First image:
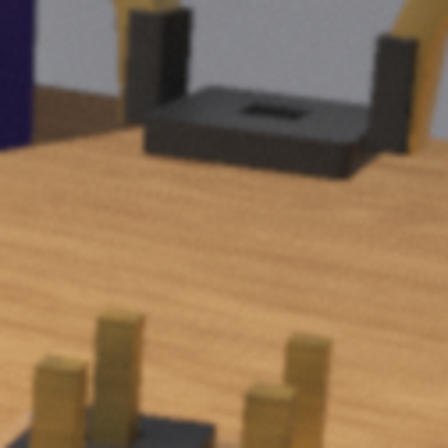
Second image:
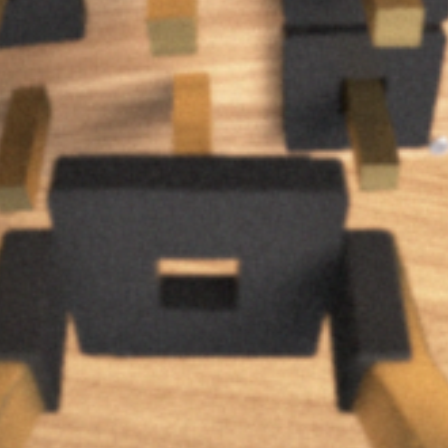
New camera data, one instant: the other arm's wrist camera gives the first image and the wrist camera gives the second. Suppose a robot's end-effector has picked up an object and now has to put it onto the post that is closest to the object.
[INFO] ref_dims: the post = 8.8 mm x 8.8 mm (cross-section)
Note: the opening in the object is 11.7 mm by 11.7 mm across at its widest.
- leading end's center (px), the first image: (272, 149)
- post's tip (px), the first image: (270, 390)
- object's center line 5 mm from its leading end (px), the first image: (274, 123)
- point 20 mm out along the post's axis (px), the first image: (279, 289)
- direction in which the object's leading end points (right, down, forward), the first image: [-0.07, 0.93, 0.35]
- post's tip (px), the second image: (172, 37)
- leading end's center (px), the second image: (198, 248)
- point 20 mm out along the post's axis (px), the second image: (169, 110)
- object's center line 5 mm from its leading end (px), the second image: (198, 274)
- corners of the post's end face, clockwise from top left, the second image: (145, 20), (193, 17), (197, 54), (151, 57)
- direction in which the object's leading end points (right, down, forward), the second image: [0.01, -0.79, 0.62]
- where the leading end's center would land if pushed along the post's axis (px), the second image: (198, 57)
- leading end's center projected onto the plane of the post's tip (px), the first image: (253, 380)
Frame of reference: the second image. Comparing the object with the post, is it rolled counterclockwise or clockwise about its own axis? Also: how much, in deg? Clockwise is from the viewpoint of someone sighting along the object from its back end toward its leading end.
5° clockwise
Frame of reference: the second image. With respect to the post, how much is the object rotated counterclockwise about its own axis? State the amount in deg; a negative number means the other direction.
-5
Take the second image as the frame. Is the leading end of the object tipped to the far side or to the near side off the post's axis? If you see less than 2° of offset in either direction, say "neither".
far side
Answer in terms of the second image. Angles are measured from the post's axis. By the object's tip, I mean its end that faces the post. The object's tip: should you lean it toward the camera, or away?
toward
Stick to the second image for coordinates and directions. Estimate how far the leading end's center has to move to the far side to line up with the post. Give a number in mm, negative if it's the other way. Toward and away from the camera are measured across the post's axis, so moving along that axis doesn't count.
-4.5
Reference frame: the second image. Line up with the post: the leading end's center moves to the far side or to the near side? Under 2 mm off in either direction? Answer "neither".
near side
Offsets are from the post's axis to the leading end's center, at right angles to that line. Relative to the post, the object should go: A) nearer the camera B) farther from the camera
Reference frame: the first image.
A
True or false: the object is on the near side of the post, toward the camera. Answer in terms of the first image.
False
